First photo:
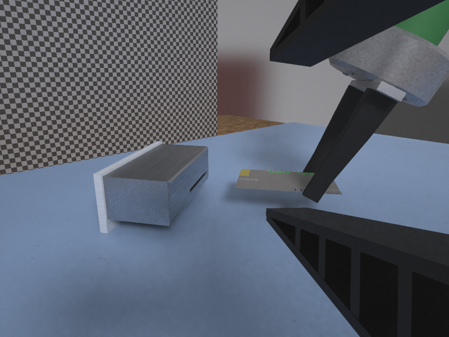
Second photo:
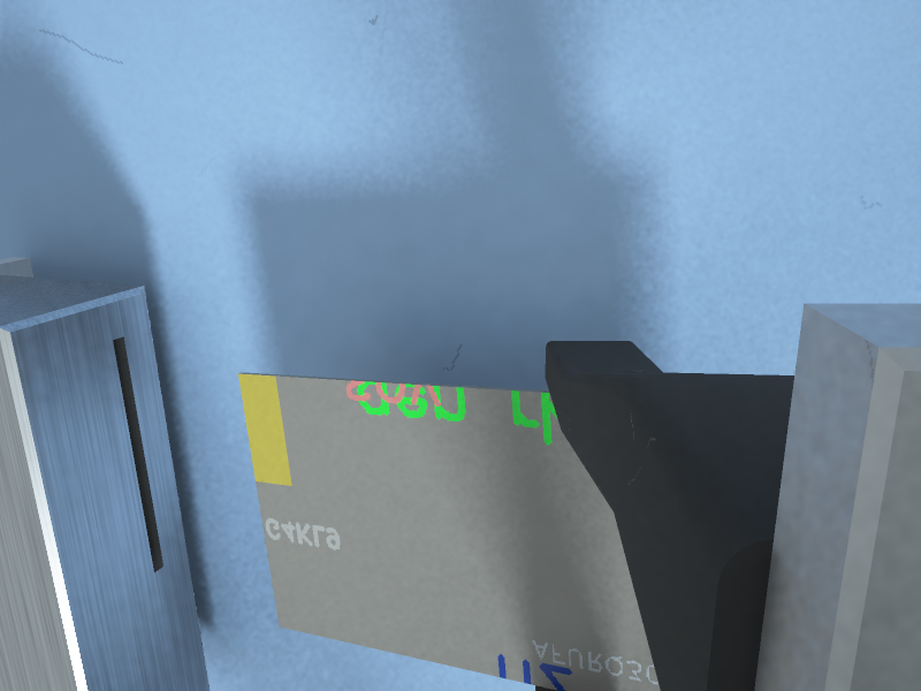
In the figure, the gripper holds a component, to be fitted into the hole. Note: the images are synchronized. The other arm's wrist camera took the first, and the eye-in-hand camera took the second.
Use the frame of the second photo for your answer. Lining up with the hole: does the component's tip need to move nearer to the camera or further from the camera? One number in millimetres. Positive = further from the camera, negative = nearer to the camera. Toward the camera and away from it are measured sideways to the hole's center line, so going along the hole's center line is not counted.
4.7

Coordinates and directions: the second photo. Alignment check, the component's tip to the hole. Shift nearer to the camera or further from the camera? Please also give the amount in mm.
Further, 4.7 mm

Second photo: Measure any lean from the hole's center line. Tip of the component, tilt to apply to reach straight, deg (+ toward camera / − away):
2°

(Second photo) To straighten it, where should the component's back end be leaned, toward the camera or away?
It should be leaned away from the camera.

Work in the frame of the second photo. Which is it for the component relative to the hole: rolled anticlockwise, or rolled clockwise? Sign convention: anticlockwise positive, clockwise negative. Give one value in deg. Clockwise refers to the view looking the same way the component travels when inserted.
-1

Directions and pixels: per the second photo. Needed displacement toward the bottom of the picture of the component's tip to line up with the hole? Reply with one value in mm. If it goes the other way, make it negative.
-4.2

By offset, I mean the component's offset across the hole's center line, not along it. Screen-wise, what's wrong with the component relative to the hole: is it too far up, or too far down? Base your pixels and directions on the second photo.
It's too far down on the screen.
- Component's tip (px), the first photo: [238, 177]
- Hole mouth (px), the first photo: [198, 180]
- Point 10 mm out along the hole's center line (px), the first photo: [209, 181]
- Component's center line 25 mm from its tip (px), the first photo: [265, 179]
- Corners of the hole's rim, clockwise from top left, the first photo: [206, 170], [206, 172], [189, 192], [189, 189]
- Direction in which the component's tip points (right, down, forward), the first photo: [-0.99, -0.05, 0.14]
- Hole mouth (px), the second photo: [139, 459]
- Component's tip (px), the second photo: [260, 504]
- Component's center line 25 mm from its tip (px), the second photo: [369, 520]
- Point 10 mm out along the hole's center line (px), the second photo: [173, 465]
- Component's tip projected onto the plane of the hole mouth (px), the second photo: [118, 474]
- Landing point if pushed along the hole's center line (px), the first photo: [198, 174]
